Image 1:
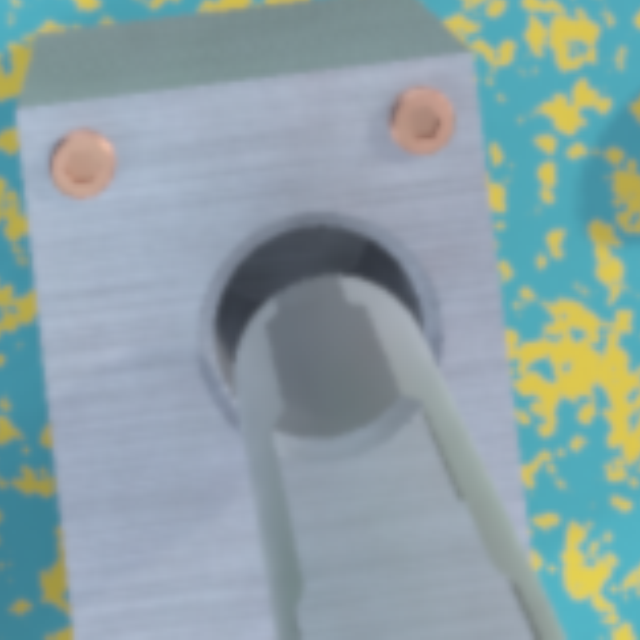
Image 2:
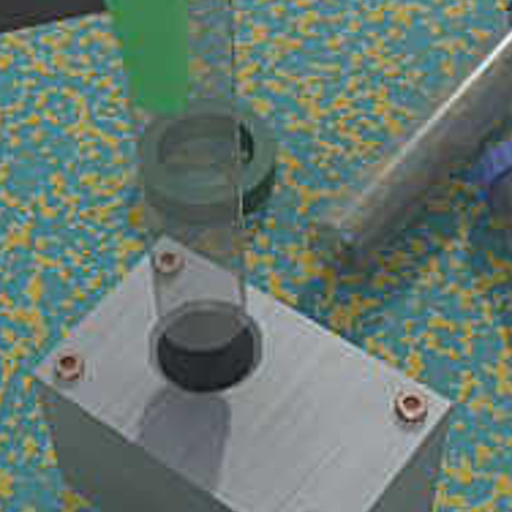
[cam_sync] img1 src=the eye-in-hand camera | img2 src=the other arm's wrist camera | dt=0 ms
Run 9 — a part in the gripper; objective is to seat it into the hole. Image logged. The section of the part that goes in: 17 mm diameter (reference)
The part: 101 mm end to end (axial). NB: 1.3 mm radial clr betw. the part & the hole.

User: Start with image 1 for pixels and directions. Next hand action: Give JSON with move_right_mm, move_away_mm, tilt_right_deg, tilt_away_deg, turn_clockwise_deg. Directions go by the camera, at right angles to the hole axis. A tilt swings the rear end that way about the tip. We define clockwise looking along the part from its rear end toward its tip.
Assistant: {"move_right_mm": 0.0, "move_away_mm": 0.0, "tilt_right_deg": 0, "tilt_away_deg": 0, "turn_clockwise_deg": 0}
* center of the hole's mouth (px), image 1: (320, 336)
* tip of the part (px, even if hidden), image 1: (331, 371)
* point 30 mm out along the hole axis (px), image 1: (355, 452)
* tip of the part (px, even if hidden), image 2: (202, 316)
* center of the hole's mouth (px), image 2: (205, 345)
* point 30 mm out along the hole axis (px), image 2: (196, 252)
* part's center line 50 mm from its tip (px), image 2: (185, 137)
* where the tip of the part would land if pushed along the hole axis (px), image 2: (205, 345)
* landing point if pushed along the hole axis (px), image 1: (320, 336)

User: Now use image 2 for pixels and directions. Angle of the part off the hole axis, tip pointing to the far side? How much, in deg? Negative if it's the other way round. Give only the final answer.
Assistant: 0
